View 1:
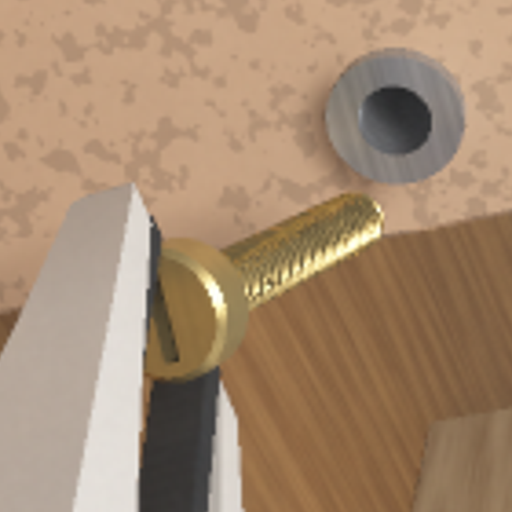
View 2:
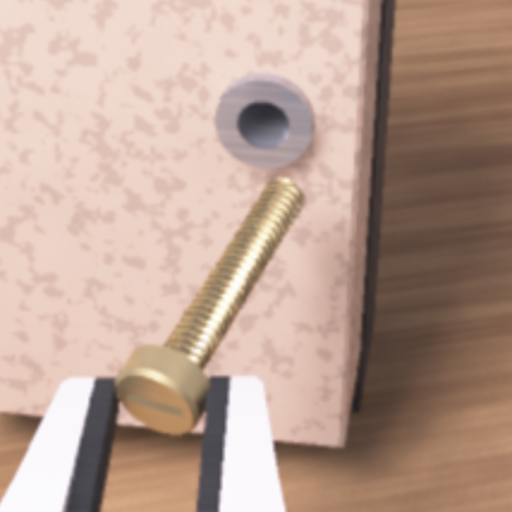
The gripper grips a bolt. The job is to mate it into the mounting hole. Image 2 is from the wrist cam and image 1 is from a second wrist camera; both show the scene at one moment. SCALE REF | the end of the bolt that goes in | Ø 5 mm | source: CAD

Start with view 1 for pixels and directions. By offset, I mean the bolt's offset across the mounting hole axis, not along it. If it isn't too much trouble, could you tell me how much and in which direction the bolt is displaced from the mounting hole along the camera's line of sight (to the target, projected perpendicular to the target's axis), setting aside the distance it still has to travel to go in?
5.1 mm away from the camera

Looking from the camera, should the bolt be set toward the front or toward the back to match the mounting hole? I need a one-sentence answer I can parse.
It should be set toward the front.

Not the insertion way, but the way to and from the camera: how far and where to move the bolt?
5.1 mm closer to the camera

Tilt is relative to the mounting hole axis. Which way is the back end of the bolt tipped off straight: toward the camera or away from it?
The back end is tipped toward the camera.

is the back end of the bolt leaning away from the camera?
no

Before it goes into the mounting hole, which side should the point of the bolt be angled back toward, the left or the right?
It should be angled back toward the left.
